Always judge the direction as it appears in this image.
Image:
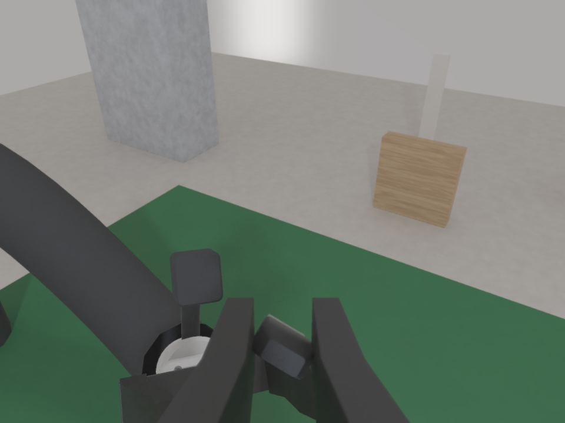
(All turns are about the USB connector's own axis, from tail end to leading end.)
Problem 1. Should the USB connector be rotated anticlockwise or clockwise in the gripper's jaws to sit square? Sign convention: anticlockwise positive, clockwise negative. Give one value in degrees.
30
